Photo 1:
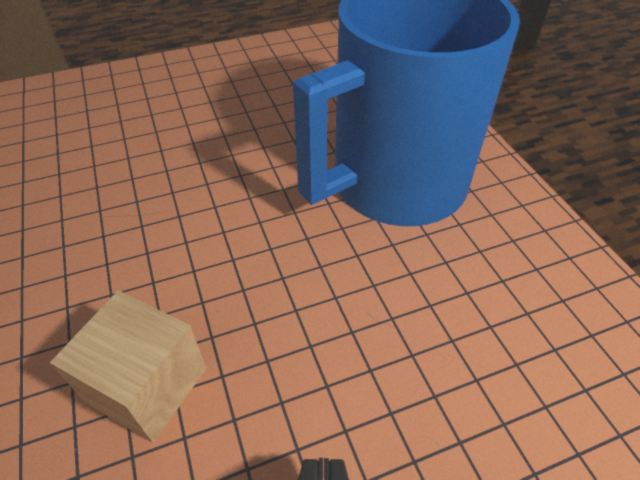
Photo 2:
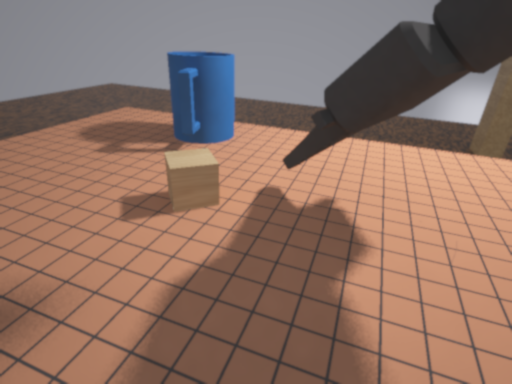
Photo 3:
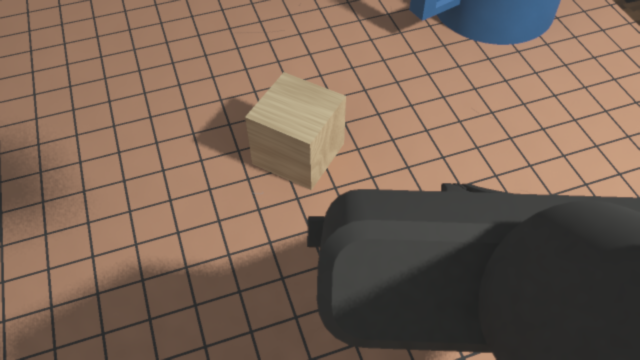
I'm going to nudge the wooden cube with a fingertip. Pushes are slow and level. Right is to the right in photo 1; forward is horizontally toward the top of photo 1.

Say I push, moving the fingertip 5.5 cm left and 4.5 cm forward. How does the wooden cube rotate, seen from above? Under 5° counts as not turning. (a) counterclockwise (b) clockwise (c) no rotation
a

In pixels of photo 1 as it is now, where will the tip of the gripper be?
[181, 347]
